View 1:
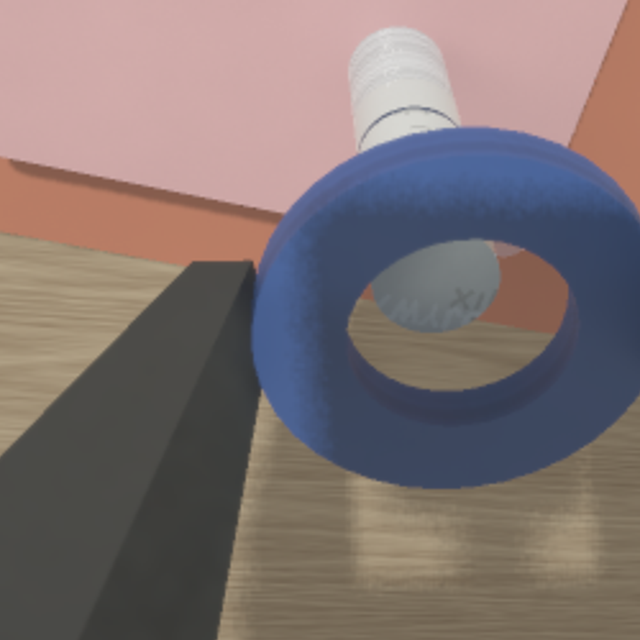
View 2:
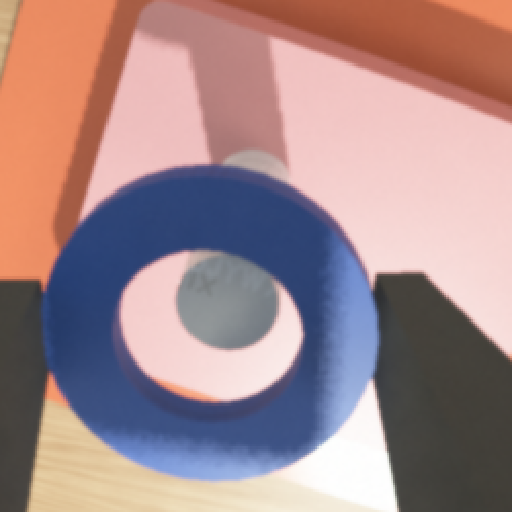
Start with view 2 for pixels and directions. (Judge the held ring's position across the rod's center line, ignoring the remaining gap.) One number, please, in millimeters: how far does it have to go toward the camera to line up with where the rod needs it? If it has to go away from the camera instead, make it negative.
+1 mm
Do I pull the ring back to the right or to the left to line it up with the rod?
right
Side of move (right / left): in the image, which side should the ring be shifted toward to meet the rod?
Right
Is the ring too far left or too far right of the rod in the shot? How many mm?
Left, 2 mm
